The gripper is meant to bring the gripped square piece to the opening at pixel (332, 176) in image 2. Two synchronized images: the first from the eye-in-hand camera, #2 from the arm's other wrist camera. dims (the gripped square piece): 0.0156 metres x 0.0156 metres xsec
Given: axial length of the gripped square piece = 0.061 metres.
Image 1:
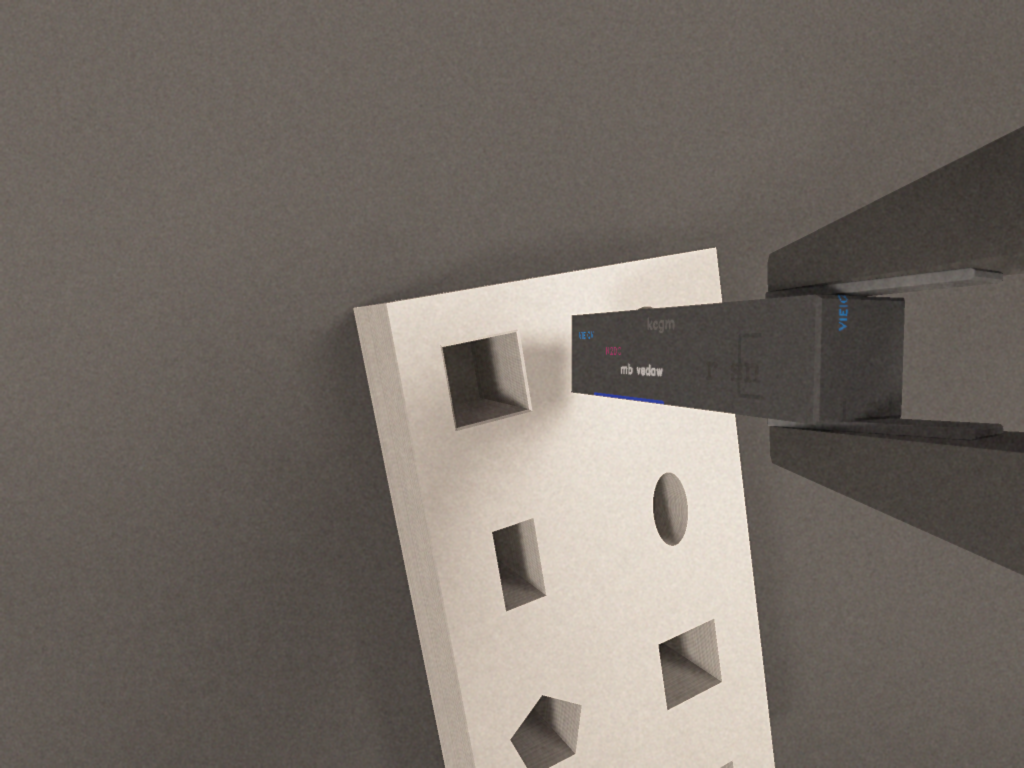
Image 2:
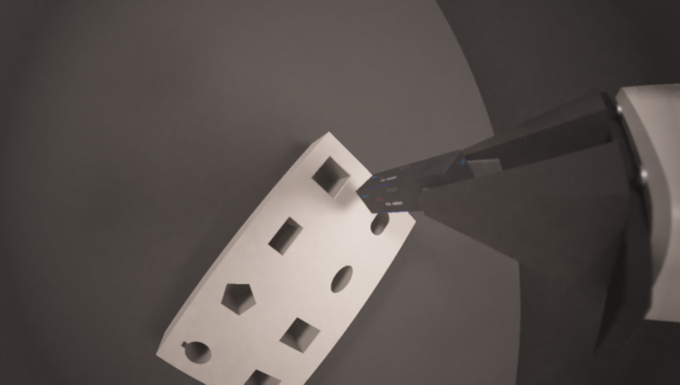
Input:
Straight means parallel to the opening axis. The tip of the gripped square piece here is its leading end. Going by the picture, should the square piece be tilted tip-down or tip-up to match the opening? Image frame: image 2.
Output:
tip-up
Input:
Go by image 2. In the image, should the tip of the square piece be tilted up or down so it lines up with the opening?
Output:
up
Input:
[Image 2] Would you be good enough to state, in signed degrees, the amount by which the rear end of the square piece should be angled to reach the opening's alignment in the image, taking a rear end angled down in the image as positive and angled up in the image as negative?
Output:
+2°
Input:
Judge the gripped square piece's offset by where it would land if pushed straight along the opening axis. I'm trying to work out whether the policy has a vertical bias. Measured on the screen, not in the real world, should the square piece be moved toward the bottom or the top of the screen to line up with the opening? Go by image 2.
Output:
Top
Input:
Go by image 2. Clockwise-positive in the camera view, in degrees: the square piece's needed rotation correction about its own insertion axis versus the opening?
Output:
-11°
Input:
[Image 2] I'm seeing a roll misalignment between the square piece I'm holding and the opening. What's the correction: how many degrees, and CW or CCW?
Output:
11° CCW
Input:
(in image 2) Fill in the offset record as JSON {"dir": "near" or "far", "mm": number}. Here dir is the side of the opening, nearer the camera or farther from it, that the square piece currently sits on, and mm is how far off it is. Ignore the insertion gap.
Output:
{"dir": "far", "mm": 14.1}
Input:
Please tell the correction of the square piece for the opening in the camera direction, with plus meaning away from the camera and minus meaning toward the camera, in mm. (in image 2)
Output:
-14.1 mm
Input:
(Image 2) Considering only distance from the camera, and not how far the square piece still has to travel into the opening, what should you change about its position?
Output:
Move it closer to the camera
